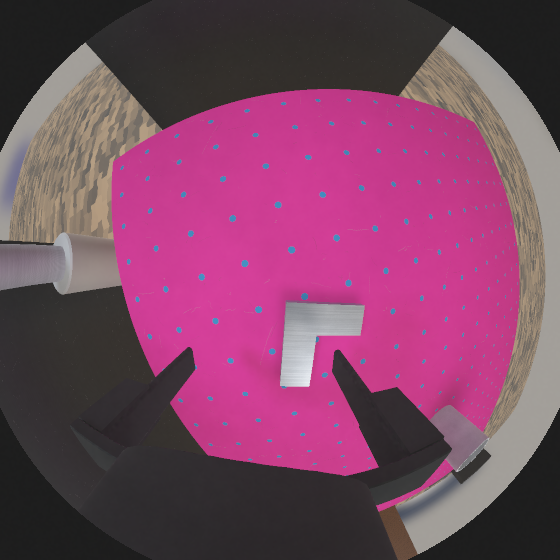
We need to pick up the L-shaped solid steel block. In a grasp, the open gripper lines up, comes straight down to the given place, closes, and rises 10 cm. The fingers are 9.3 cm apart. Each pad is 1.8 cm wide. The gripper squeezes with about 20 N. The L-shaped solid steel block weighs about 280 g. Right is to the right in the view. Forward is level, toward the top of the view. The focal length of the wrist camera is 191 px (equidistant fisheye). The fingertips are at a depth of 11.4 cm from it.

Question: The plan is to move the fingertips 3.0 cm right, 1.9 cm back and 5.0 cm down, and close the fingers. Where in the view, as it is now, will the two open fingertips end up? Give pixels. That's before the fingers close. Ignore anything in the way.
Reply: (248, 355) and (346, 352)

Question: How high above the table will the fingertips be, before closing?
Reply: 0.5 cm

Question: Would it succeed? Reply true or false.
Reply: true

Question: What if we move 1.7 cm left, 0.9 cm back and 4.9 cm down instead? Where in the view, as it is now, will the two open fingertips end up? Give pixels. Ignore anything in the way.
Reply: (198, 343) and (298, 346)

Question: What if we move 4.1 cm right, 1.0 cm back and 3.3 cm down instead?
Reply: (258, 354) and (365, 349)
